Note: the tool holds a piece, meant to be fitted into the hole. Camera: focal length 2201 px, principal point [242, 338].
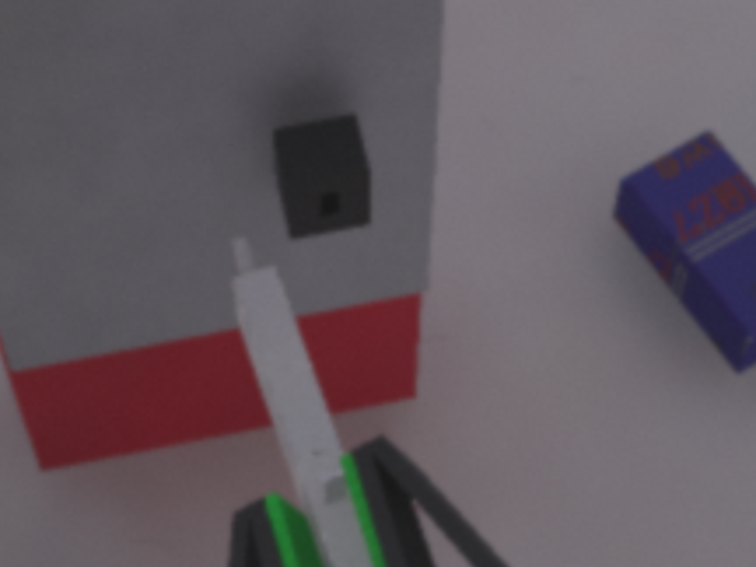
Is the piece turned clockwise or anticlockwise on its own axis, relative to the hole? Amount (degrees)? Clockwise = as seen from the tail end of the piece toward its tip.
Hard to tell from this view: probably between 6° clockwise and 36° anticlockwise. A closer look or another angle would help.

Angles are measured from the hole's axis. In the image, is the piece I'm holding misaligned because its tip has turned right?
No

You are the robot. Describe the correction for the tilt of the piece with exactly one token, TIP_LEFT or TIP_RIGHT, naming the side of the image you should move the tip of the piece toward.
TIP_RIGHT

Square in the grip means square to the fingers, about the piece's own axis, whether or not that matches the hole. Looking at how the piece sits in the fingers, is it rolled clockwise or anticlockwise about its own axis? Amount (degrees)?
Unclear from this view: somewhere between 36° clockwise and 6° anticlockwise. I'd look again from closer, or from another side.
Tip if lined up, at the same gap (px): [330, 211]
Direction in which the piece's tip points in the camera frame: [-0.29, -0.84, 0.46]
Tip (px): [240, 247]
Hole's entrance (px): [329, 205]

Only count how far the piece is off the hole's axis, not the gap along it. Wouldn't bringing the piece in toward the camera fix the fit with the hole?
Yes

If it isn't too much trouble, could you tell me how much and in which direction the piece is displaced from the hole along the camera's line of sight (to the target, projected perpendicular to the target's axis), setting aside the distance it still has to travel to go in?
3.1 mm away from the camera
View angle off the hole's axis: 61°
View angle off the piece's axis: 61°

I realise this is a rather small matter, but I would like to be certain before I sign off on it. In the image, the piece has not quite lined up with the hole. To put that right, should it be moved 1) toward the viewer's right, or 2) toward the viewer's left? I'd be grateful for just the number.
1

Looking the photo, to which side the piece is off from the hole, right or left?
Left
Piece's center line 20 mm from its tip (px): [300, 419]

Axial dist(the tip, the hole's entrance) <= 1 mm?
Yes
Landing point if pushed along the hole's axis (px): [238, 242]

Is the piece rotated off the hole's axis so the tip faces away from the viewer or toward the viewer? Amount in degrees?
1° away
